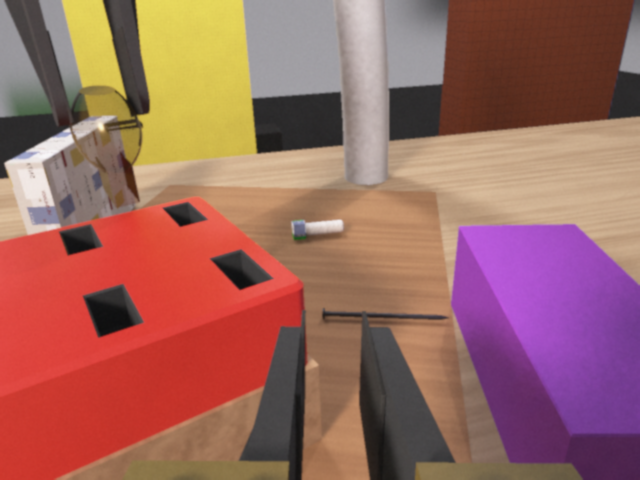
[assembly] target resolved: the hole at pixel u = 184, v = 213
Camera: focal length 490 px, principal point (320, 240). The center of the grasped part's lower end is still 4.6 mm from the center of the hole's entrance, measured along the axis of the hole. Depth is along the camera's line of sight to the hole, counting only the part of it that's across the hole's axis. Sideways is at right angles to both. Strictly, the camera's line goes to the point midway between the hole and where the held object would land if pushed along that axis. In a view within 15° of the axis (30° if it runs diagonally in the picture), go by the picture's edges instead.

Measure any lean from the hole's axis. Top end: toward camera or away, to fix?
away
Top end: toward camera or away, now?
toward
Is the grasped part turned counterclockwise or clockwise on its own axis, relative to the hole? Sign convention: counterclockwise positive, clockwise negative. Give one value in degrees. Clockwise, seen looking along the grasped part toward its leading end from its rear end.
0
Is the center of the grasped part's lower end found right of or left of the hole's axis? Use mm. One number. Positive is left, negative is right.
+26
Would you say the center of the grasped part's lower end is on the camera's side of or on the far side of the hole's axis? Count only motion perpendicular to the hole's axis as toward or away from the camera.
Far side
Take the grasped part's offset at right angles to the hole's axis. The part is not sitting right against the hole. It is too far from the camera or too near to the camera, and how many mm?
Too far from the camera, by 23 mm.
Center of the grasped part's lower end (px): (121, 196)
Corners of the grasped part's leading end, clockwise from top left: (104, 190), (126, 186), (139, 202), (116, 208)
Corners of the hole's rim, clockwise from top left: (163, 207), (187, 201), (207, 219), (181, 226)
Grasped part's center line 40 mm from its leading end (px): (102, 111)
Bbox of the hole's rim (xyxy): [163, 201, 207, 226]
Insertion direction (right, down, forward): [0.03, 0.90, 0.44]
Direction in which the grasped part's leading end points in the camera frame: [0.02, 0.88, 0.48]
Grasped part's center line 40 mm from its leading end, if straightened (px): (102, 110)
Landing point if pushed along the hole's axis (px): (123, 205)
